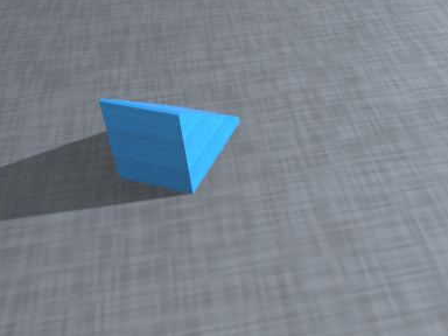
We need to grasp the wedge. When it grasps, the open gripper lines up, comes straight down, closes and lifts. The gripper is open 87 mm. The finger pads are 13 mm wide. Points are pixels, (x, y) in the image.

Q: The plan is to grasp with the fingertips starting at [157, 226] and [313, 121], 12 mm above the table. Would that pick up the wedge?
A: No.
